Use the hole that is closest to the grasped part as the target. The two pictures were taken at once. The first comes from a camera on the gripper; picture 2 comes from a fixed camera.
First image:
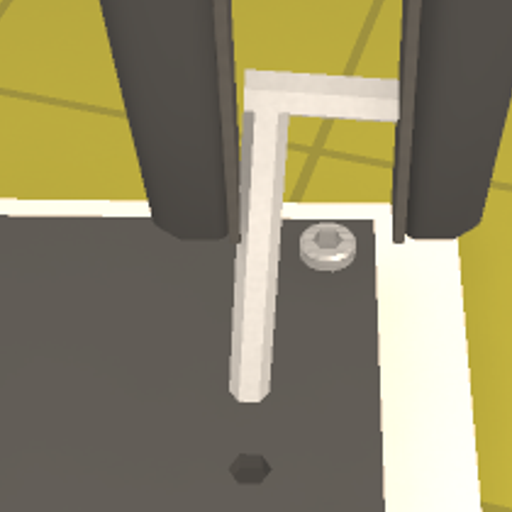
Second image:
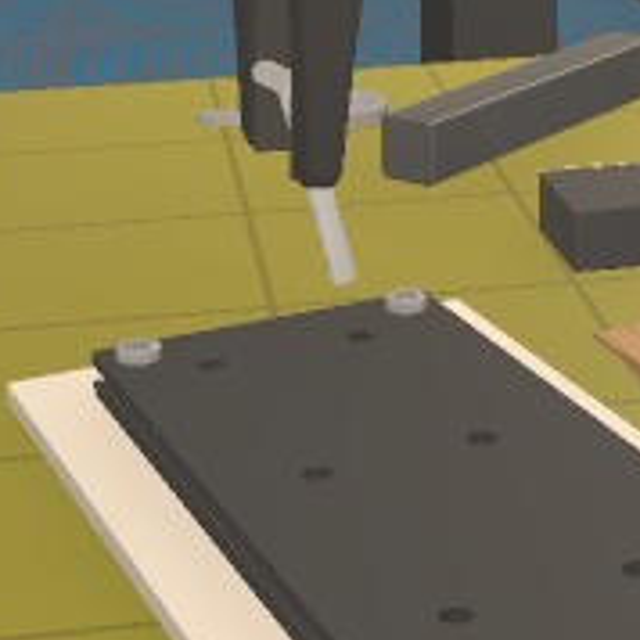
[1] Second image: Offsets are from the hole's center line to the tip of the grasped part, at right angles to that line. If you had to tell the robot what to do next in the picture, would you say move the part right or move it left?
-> I'd say move it right.
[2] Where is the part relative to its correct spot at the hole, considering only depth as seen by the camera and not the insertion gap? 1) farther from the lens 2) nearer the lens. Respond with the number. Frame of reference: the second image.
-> 2
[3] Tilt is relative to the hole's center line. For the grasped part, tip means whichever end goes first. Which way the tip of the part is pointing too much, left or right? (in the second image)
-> It points too much to the right.
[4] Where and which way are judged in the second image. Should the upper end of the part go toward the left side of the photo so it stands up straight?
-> No
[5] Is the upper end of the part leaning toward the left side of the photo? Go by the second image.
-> Yes
